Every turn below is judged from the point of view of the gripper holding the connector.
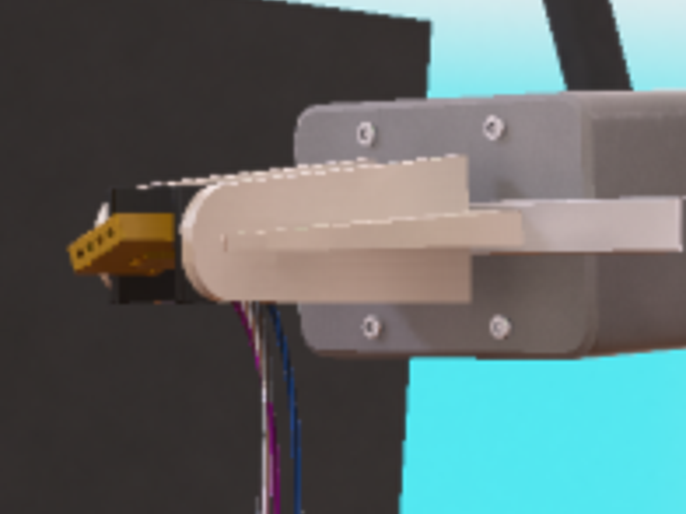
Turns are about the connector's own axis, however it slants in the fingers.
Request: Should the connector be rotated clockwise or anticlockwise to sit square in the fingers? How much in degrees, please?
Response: anticlockwise, 24.0 degrees

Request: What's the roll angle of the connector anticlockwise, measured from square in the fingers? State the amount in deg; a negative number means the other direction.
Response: -24.0
